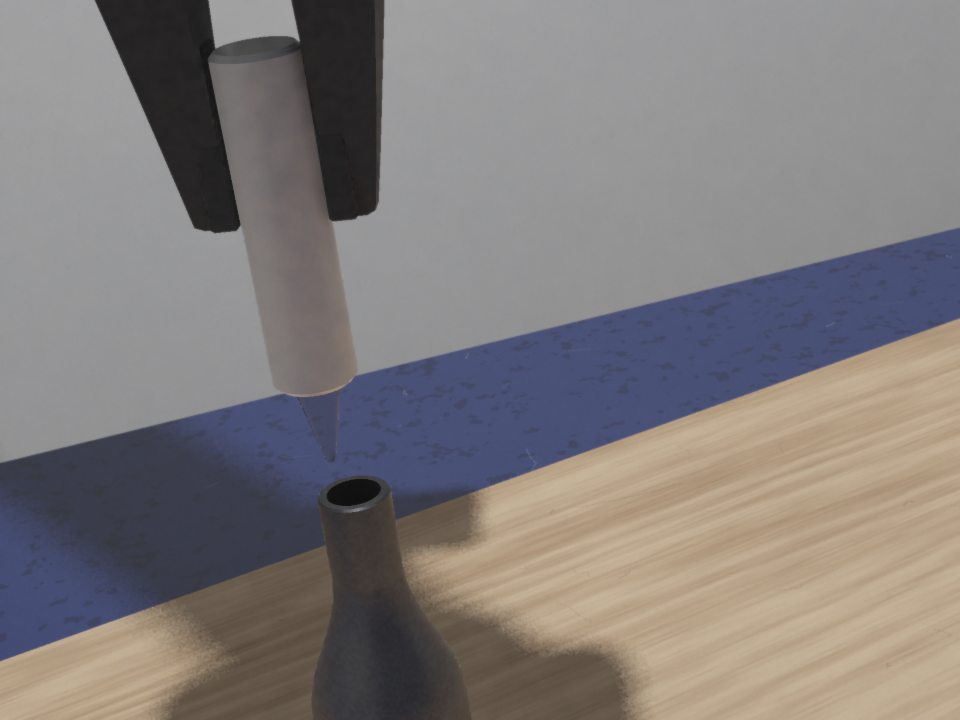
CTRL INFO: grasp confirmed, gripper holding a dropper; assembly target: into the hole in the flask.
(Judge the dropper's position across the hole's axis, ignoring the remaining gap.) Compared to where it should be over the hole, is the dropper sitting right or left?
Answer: left
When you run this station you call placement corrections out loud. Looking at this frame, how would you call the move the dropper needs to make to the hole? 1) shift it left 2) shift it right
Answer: 2
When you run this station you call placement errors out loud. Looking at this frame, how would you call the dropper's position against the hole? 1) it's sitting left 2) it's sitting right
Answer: 1
